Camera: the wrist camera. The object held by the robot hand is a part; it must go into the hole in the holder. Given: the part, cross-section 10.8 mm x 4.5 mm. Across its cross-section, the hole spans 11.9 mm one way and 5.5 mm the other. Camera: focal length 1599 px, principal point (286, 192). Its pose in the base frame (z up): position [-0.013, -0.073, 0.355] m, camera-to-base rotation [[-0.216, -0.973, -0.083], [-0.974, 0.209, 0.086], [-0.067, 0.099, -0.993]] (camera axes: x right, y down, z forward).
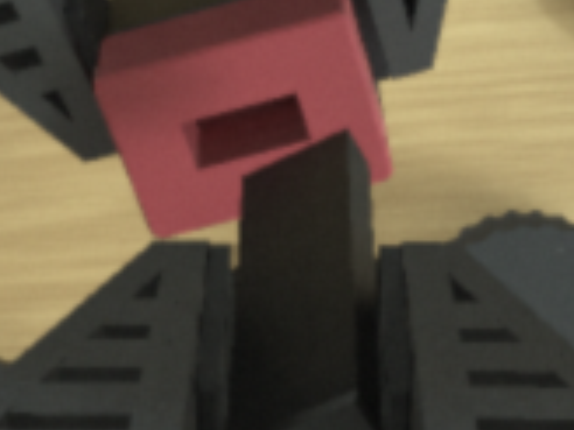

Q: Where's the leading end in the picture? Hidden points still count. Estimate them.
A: (305, 167)

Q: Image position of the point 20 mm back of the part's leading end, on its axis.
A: (304, 292)

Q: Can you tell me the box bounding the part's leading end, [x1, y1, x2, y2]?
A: [250, 131, 362, 202]

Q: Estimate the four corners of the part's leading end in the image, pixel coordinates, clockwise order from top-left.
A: (250, 174), (344, 131), (362, 160), (267, 202)

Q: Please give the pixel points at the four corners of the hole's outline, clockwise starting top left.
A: (179, 123), (296, 92), (311, 140), (196, 170)

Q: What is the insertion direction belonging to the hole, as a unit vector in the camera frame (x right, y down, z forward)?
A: [-0.03, -0.51, 0.86]

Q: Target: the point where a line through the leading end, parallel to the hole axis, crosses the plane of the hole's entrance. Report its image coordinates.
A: (301, 112)

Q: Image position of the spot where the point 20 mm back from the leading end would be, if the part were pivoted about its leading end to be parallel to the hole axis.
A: (315, 289)

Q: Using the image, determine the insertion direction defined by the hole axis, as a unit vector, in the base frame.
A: [0.43, 0.00, -0.90]

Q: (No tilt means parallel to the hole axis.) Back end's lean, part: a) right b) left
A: b

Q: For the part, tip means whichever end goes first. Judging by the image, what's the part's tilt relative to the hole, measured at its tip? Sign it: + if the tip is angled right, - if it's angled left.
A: 2°

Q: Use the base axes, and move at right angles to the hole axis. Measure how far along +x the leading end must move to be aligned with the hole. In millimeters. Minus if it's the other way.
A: -0.8

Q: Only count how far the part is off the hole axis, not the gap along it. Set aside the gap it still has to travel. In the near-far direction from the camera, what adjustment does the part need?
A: Move it farther from the camera.

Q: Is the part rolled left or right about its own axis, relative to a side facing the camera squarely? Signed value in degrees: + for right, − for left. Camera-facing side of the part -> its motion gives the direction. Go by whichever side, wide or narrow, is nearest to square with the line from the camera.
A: -29

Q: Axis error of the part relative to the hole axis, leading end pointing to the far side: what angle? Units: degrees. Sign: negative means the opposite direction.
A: -1

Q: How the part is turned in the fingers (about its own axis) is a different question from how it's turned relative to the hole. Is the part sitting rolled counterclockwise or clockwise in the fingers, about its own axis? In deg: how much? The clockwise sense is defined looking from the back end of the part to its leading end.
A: Counterclockwise, 29°

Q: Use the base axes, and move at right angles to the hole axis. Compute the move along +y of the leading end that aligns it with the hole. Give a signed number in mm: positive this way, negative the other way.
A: 5.8

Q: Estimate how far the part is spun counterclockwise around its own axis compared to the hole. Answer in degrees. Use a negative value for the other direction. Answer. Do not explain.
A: 12

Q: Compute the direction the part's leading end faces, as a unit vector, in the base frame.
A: [0.43, -0.05, -0.90]
